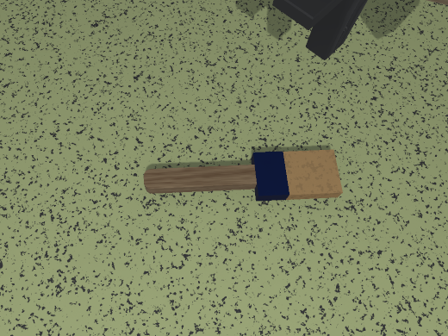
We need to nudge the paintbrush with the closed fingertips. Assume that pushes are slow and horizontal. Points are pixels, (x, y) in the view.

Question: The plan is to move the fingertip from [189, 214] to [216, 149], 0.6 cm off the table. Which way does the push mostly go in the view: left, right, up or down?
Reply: up

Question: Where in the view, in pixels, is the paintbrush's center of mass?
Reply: [256, 176]

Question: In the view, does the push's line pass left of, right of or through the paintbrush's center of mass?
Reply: Left of it

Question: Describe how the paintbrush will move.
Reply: It slides, and turns clockwise by about 30° (seen from above).
